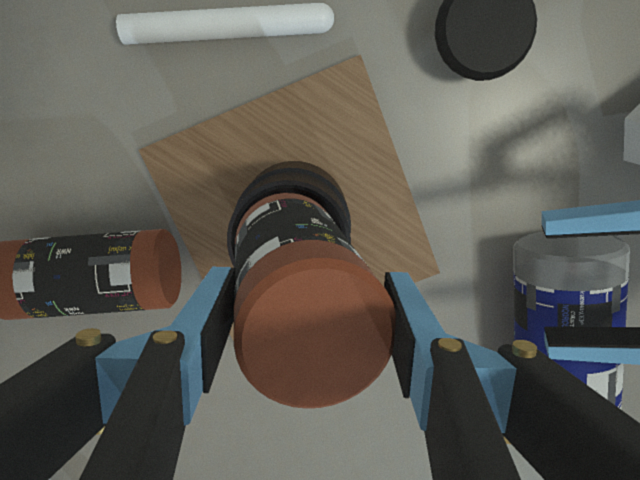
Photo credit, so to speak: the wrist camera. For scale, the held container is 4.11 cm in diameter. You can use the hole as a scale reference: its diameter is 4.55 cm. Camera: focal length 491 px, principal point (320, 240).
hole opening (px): (288, 242)
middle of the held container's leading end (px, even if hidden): (286, 241)
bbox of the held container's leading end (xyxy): [240, 197, 330, 283]
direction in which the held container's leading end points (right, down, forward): [-0.16, -0.28, 0.95]
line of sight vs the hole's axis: 15°
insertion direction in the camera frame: [-0.01, -0.26, 0.97]
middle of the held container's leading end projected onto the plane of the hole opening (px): (286, 238)
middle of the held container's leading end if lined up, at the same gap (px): (288, 244)

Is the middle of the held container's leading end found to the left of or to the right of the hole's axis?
left

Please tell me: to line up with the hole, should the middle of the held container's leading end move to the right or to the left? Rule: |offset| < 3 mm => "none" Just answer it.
none

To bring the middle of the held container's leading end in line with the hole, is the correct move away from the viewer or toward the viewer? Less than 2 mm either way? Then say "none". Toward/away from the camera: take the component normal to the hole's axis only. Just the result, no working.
none
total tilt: 9°
